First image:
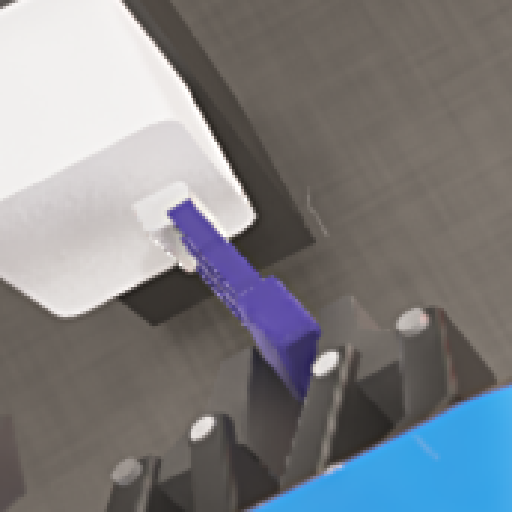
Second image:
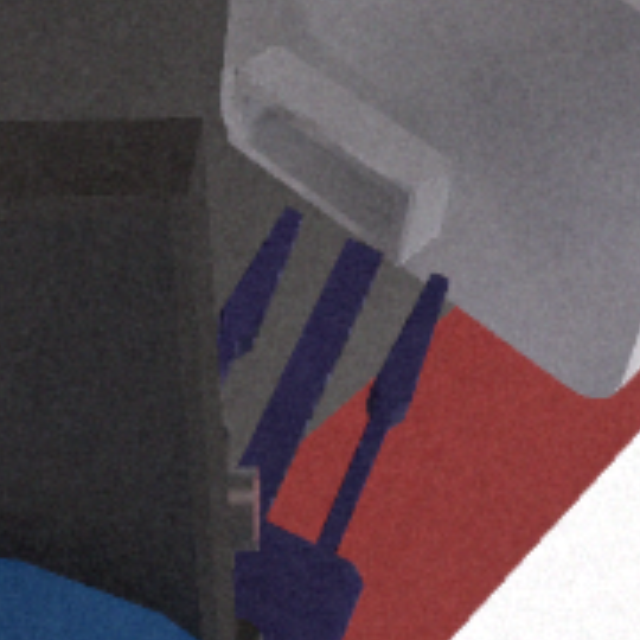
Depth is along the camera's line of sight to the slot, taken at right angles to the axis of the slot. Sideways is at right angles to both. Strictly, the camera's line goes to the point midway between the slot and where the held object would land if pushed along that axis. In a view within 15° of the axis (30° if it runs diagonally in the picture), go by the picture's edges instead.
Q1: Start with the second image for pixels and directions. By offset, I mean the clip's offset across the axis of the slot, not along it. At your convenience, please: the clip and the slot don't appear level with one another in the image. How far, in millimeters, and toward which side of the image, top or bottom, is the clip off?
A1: Toward the bottom, 9.2 mm
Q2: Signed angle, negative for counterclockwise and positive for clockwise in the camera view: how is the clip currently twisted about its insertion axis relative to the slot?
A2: 9°
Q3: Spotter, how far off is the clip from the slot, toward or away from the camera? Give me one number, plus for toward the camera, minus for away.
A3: +2.9 mm
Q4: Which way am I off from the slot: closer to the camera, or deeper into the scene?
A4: Closer to the camera.
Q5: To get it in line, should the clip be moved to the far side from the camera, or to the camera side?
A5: To the far side from the camera, 2.9 mm.
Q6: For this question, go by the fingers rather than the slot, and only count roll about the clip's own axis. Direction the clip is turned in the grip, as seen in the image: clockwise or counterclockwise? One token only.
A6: clockwise
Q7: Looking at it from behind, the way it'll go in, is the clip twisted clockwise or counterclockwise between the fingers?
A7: clockwise
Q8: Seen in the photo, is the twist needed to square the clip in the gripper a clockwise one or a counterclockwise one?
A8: It's a counterclockwise twist.
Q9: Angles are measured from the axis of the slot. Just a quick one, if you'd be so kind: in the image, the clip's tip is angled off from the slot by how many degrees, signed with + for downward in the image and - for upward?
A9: -23°
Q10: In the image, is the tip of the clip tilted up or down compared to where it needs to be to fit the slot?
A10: up
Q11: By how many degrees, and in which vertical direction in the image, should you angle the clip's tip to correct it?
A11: 23° down
